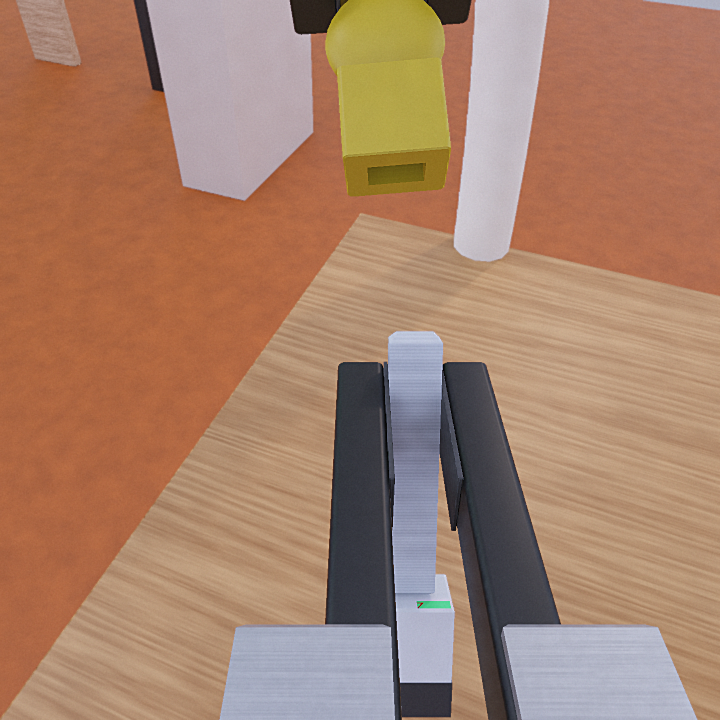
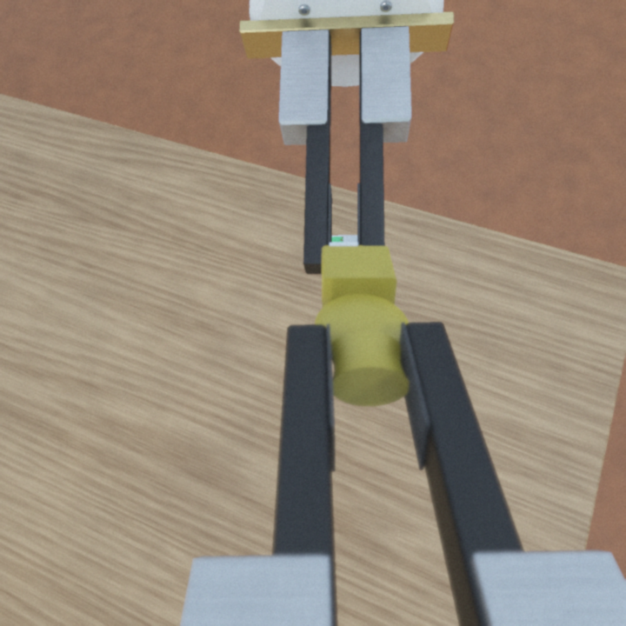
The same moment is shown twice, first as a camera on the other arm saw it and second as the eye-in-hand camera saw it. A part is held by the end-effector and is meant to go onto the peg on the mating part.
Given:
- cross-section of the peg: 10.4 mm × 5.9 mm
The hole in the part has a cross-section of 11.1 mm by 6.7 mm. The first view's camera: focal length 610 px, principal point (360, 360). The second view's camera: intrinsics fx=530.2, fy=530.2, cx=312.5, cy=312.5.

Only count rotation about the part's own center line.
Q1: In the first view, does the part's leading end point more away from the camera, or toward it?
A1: toward
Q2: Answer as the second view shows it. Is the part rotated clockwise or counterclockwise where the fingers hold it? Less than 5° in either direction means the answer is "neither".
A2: neither
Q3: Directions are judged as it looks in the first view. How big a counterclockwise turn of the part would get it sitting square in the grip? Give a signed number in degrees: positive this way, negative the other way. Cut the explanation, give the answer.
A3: -2
